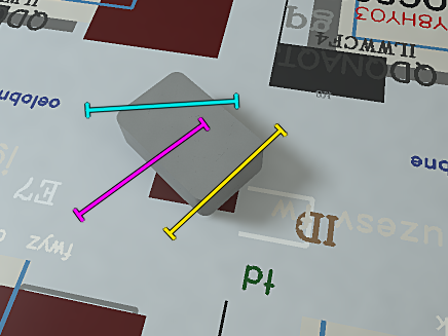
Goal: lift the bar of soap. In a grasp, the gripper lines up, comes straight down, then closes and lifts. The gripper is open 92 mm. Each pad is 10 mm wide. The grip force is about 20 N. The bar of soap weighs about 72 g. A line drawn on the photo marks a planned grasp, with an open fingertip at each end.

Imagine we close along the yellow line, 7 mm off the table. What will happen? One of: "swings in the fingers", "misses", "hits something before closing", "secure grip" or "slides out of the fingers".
secure grip
